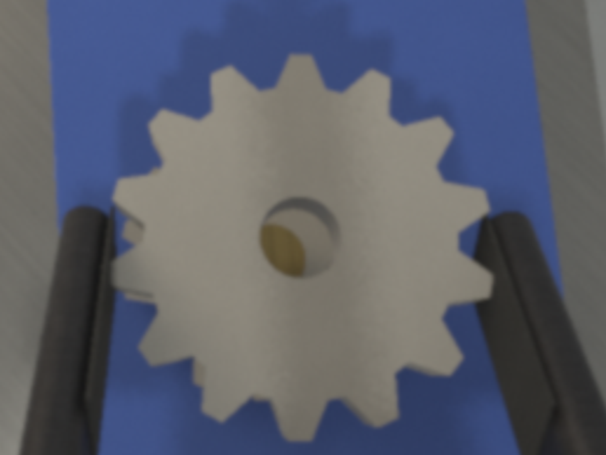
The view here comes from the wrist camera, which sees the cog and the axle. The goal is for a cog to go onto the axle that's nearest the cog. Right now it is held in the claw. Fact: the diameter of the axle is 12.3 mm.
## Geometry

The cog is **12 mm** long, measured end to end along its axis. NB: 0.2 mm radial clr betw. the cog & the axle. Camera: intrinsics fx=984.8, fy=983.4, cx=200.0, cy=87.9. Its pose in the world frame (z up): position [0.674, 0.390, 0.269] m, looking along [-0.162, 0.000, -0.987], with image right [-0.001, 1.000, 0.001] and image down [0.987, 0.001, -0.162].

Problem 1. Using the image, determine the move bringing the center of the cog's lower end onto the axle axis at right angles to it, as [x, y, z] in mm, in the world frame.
[2.1, -3.1, 0.0]
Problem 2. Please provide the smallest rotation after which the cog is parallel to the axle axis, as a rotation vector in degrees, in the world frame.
[-1, 7, 0]
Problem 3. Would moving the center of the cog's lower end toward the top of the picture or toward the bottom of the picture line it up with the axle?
down
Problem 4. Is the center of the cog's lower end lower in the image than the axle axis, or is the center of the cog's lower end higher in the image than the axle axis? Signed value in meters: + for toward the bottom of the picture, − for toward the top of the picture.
-0.0020
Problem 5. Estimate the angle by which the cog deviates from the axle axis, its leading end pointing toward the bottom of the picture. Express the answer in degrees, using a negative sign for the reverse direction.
+7
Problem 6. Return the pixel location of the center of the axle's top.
x=271, y=259
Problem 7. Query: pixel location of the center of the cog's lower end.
x=294, y=247
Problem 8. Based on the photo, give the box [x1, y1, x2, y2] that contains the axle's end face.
[236, 224, 305, 294]
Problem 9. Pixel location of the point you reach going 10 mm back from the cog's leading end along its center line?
x=299, y=238
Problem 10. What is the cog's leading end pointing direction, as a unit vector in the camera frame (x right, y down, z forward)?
[0.01, 0.28, 0.96]
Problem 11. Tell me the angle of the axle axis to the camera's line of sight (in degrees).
4°
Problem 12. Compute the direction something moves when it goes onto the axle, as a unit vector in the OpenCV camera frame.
[0.00, 0.16, 0.99]
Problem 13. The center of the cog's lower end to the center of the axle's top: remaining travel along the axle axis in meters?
Unclear from nearly end-on: about 0.0000 to 0.0170 m. A look from the side would settle it.
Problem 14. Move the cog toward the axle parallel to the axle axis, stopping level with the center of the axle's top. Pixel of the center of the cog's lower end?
x=288, y=247
